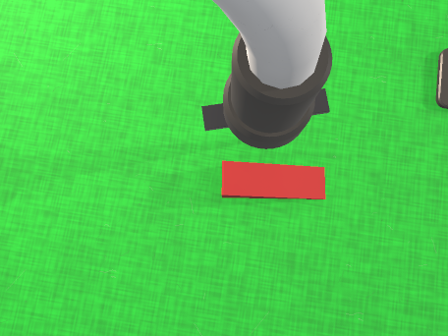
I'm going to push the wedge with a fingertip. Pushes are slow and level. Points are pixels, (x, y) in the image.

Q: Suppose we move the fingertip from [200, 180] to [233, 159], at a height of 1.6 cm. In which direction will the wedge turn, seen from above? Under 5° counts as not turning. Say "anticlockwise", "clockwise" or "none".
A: clockwise
